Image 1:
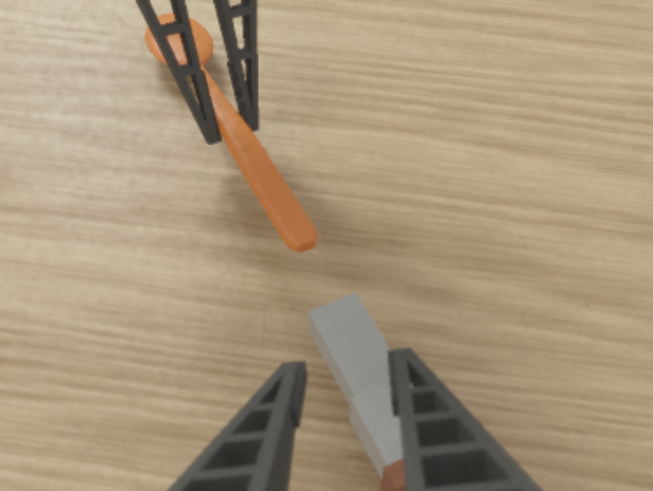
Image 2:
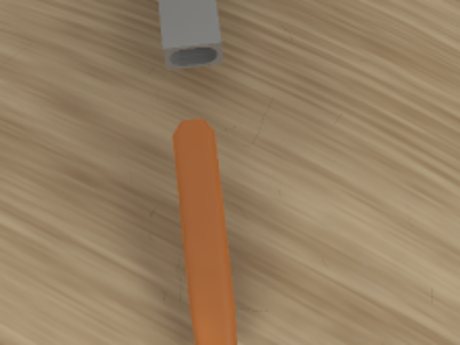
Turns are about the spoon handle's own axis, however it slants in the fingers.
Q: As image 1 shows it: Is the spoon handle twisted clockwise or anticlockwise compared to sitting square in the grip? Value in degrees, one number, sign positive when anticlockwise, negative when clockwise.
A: 0

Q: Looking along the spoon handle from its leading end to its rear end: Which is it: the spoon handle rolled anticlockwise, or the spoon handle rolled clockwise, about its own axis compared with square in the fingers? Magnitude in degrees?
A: 0°

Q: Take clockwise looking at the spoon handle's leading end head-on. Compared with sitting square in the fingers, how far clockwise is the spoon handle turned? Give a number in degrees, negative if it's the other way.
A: 0
